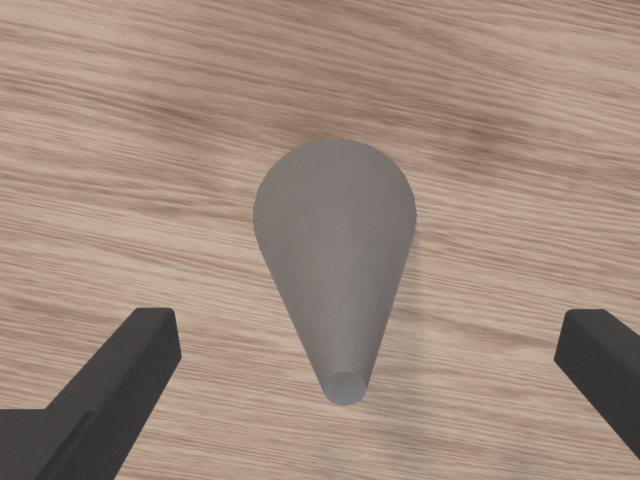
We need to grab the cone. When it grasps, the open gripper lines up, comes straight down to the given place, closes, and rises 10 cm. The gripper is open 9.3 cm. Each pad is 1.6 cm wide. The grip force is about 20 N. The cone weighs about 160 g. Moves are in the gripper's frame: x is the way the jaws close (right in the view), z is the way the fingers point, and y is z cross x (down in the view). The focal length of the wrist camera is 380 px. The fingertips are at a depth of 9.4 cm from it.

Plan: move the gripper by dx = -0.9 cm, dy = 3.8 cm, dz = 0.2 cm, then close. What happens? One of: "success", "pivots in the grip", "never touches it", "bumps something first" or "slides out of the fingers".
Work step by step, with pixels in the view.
Open fingertips: [169, 440] and [494, 443]
Their height above the table: 8.4 cm
Way in: clear.
Between the pads: nothing. They close 2.0 cm to the side of it.
Answer: never touches it
